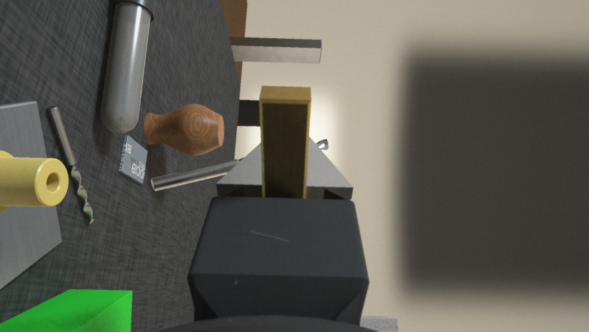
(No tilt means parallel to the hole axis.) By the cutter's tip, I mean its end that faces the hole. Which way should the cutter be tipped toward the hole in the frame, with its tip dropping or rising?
rising
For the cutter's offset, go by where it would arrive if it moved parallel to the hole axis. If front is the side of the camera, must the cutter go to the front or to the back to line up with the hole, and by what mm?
To the front, 2 mm.
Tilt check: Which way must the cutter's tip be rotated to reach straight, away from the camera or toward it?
The tip must be rotated 20° away from the camera.
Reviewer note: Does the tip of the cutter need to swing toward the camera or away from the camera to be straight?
The tip needs to swing 20° away from the camera.
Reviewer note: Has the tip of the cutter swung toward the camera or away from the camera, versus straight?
The tip has swung 20° toward the camera.
